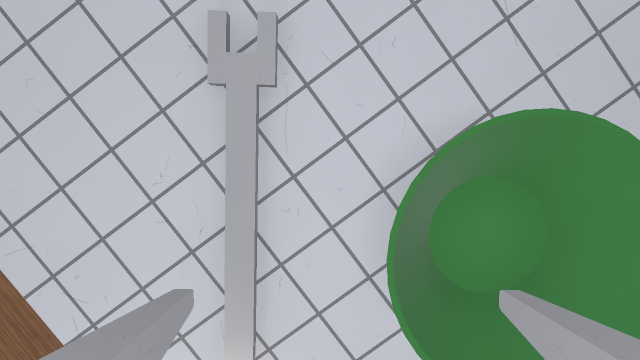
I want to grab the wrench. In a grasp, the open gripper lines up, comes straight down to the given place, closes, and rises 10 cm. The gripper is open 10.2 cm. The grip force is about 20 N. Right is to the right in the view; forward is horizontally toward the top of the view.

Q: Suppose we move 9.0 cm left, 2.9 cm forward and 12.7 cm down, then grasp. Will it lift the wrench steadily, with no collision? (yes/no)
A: yes

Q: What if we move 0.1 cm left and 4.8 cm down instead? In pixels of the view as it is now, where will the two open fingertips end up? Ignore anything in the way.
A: [224, 256] and [450, 257]

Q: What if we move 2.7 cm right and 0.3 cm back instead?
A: [276, 306] and [580, 307]
